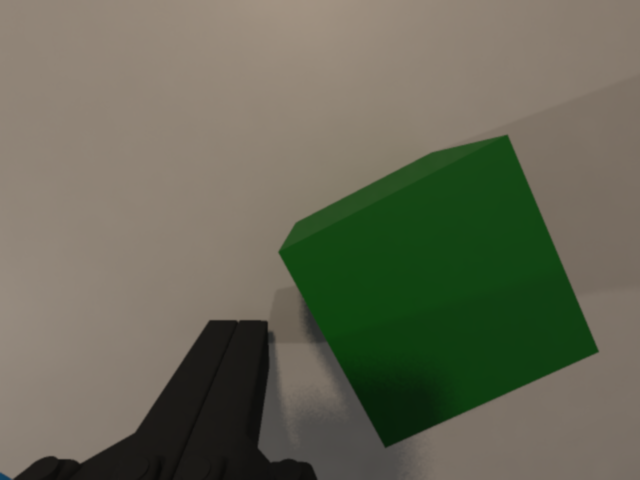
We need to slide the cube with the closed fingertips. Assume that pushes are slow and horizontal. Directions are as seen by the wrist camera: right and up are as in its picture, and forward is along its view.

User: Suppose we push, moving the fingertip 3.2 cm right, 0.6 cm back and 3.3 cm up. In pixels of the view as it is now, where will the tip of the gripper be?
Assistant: (342, 237)

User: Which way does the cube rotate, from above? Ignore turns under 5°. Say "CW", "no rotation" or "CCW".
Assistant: CW
